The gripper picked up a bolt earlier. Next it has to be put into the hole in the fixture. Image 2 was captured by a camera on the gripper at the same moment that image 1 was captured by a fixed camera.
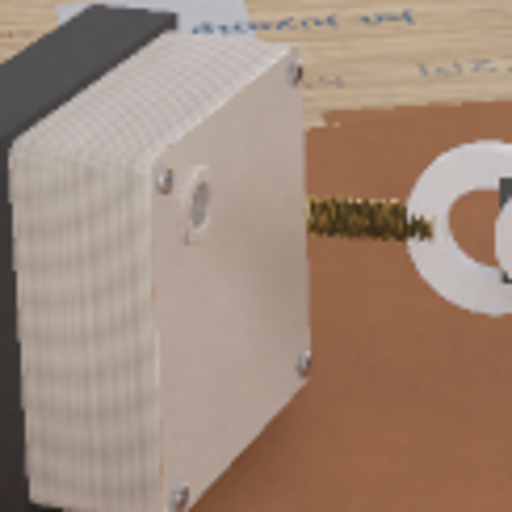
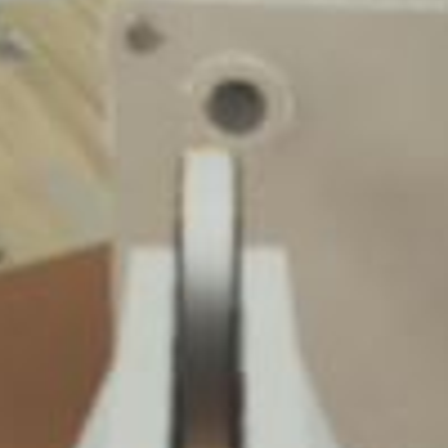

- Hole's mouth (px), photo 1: [201, 205]
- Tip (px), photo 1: [309, 215]
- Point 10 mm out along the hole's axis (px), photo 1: [249, 212]
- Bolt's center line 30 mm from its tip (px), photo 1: [466, 226]
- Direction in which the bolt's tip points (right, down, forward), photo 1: [-0.95, -0.04, 0.32]
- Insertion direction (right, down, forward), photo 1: [-0.90, -0.08, 0.44]
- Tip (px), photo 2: [208, 168]
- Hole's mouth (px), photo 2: [236, 110]
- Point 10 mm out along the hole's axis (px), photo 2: [227, 138]
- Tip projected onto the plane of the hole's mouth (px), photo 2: [230, 100]
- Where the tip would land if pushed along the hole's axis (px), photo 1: [199, 200]

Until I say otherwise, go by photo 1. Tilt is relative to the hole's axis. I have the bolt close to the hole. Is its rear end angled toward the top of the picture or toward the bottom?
Top

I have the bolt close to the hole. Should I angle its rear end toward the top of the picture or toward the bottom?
Bottom

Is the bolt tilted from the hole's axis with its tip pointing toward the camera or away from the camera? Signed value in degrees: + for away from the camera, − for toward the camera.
-7

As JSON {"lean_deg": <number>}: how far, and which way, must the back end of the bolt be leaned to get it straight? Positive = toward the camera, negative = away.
{"lean_deg": 7}

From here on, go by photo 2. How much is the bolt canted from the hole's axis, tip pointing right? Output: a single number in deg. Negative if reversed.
-7
